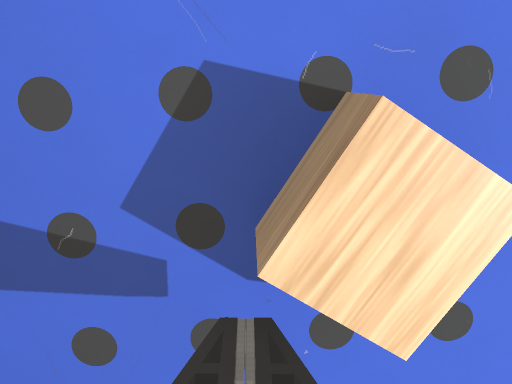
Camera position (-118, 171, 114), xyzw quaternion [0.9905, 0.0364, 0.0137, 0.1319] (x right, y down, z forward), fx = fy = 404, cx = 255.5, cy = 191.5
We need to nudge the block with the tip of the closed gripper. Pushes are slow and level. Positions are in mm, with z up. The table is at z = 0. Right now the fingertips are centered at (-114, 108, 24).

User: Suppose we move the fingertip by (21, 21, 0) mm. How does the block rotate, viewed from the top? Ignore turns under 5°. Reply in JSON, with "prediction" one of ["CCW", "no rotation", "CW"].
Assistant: {"prediction": "no rotation"}

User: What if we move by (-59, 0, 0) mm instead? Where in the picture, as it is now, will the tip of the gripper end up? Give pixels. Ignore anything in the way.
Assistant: (9, 325)

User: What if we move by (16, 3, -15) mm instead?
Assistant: (300, 300)

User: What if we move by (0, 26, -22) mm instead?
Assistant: (252, 214)

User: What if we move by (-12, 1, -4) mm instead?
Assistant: (201, 321)

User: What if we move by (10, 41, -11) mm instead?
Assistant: (294, 176)
